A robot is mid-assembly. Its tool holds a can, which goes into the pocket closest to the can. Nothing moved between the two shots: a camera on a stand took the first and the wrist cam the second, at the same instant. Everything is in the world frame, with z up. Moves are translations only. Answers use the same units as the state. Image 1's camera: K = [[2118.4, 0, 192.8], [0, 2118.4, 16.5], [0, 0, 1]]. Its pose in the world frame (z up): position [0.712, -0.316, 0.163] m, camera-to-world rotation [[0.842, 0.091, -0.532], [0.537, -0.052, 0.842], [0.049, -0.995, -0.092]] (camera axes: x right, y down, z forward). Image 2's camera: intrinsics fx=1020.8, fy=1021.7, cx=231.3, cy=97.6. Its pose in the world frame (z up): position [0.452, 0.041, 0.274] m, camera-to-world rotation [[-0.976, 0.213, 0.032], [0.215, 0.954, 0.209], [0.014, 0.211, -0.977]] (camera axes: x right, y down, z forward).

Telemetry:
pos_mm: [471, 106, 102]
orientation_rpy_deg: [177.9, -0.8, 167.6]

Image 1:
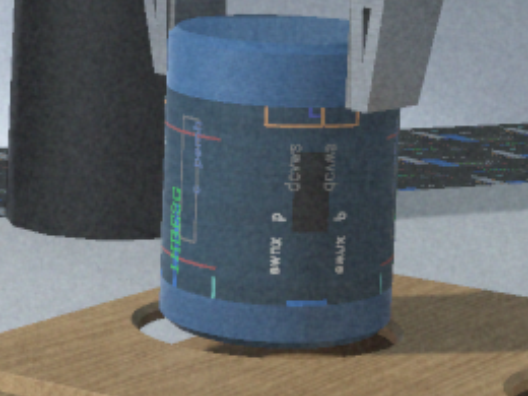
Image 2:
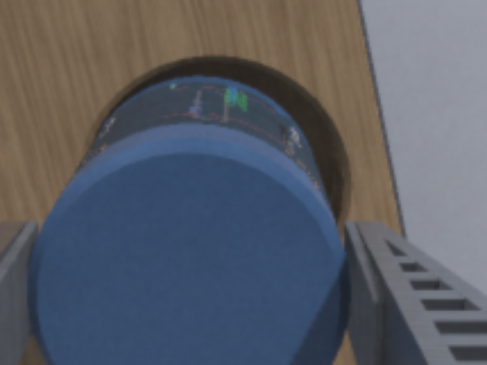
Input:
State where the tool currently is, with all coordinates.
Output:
[471, 106, 102]
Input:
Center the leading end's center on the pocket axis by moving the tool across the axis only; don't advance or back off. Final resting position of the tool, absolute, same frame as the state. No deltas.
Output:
[468, 108, 102]
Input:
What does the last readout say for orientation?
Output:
[177.9, -0.8, 167.6]
